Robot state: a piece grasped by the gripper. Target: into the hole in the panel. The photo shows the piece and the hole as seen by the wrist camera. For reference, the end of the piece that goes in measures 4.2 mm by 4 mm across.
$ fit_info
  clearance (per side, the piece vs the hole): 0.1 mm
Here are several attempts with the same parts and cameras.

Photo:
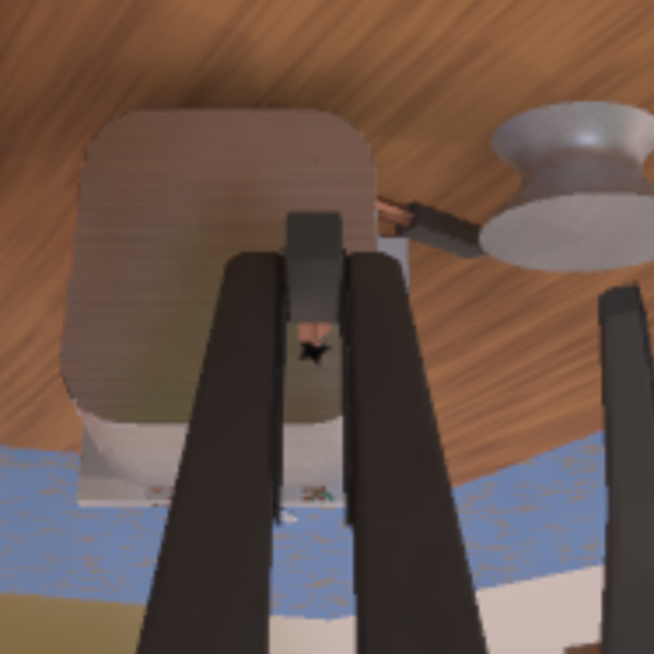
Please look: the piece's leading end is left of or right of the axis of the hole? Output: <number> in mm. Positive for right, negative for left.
0.0
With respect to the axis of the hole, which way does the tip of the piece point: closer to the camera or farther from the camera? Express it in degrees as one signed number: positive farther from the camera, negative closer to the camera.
0
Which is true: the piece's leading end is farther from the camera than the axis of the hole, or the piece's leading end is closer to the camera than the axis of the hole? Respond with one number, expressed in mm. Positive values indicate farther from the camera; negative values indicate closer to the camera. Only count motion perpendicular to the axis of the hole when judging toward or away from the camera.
-5.2

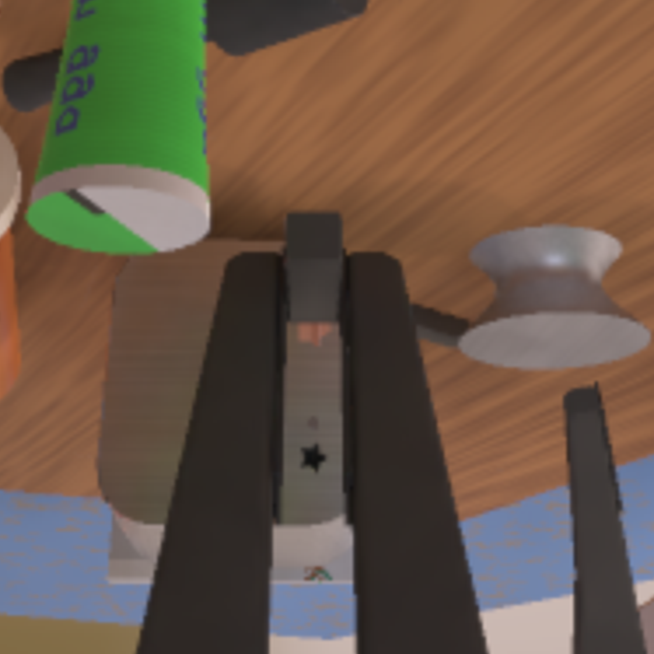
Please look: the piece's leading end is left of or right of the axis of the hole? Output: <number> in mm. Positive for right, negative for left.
0.0
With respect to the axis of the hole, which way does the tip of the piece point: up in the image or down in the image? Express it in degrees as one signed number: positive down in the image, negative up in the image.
0
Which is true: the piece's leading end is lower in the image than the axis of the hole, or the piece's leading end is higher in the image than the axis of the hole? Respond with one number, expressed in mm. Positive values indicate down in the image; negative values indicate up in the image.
0.0
